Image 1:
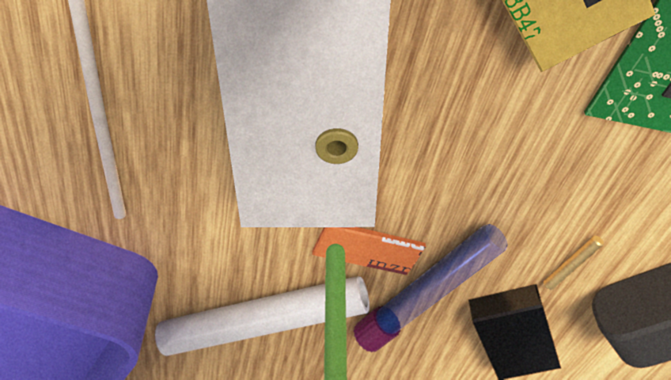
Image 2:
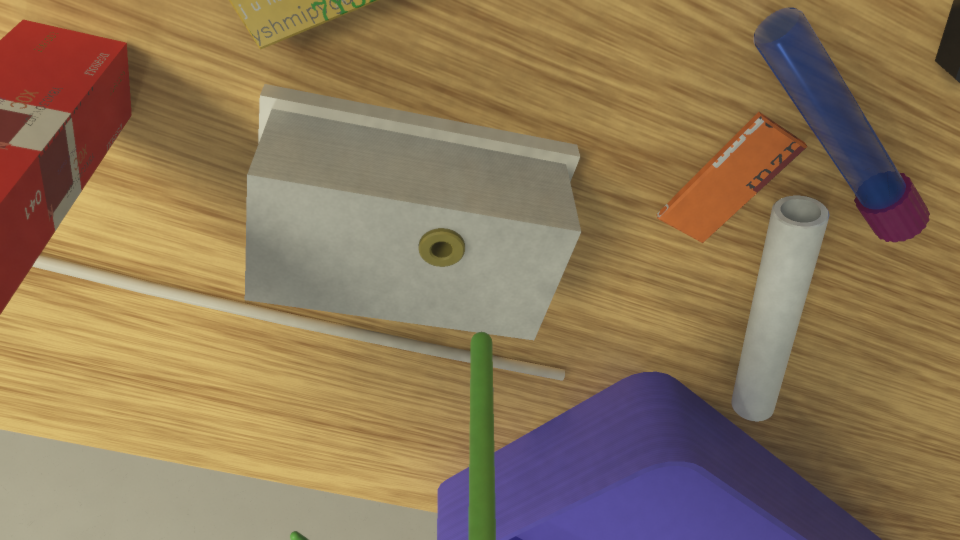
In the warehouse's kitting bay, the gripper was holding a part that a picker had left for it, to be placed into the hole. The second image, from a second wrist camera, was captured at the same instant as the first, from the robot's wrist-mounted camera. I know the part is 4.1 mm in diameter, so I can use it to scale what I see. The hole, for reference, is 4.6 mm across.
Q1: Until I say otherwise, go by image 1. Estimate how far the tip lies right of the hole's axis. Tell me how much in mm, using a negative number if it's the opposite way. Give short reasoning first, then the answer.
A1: Tip at (335, 246), hole at (336, 149)
Gap along the axis ≈ 22.2 mm
Pushed straight in, it lands at (334, 174)
Its miss has a component of 2.1 px left
Scale that way ≈ 4.29 px/mm
Offset = 2.1 / 4.29 = 0.5 mm
Final answer: -0.5

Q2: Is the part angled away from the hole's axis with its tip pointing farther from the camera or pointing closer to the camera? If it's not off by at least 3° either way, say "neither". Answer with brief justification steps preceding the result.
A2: If it were straight, the part would be seen about 49° from end-on
It's seen about 48° from end-on
Its rear end leans 49 - 48 = 1° closer to the camera, so its tip points farther from the camera
Final answer: neither

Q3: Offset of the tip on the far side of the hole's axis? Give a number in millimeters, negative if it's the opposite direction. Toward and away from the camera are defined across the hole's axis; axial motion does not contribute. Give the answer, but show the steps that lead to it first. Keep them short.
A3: Image 1: tip at (335, 246), hole at (336, 149)
Image 2: tip at (481, 334), hole at (441, 250)
Let g be the gap along the axis, d the offset away from image 1's camera, and s the offset to the right in image 1
s ≈ -0.5 mm
In image 1 it looks 20.5 mm out along the axis: 0.65 g + 0.76 d = 20.5
In image 2 it looks 7.7 mm across the axis (right is positive): 0.98 d + 0.18 s = 7.7
Solving: g = 22.2 mm, d = 7.9 mm
Final answer: 7.9
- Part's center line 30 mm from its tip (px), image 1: (335, 371)
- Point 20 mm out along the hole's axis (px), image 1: (337, 212)
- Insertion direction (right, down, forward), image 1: [-0.01, -0.70, 0.72]
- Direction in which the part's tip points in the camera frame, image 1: [0.00, -0.68, 0.74]
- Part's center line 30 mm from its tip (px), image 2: (482, 474)
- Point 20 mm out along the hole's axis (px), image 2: (441, 319)
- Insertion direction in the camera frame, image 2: [-0.03, -0.68, 0.74]
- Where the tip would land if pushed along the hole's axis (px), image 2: (477, 258)
